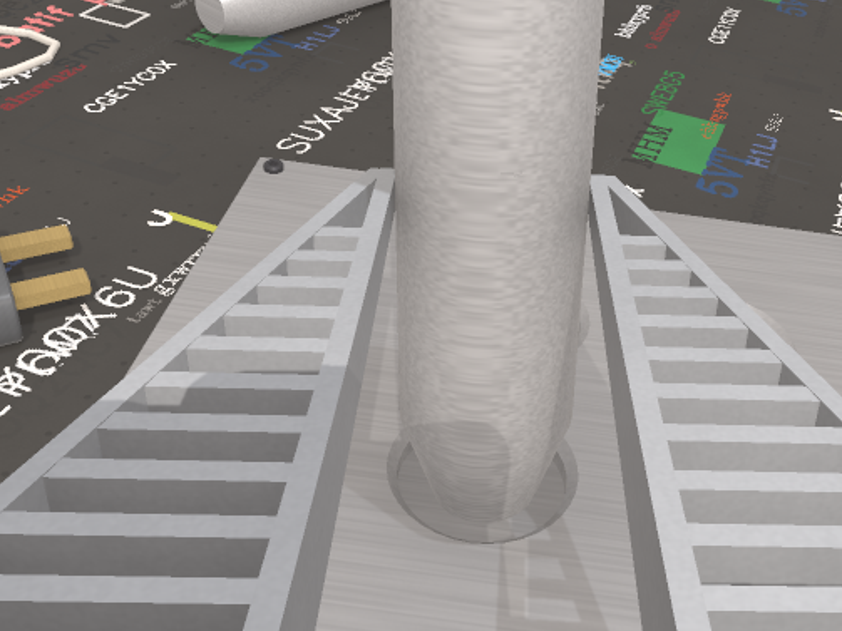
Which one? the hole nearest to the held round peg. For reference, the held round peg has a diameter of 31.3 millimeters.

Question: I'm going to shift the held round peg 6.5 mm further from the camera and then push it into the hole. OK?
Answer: Not yet. Swing the held round peg's top 3.5 degrees to the right and 6.5 degrees nearer to the camera, pivoting on its lower end. Then make that move, and push it straight in.
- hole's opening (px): (483, 466)
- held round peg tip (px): (484, 487)
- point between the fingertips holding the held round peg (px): (492, 185)
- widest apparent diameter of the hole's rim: 171 px
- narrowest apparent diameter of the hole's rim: 127 px
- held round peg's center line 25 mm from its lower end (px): (487, 379)
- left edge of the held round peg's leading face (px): (434, 484)
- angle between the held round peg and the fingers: 90.0 degrees
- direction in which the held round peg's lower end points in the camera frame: [-0.05, 0.88, 0.48]
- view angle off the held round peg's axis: 48.8 degrees
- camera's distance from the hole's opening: 21.0 cm
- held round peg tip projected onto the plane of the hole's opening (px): (483, 492)
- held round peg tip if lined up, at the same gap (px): (483, 461)
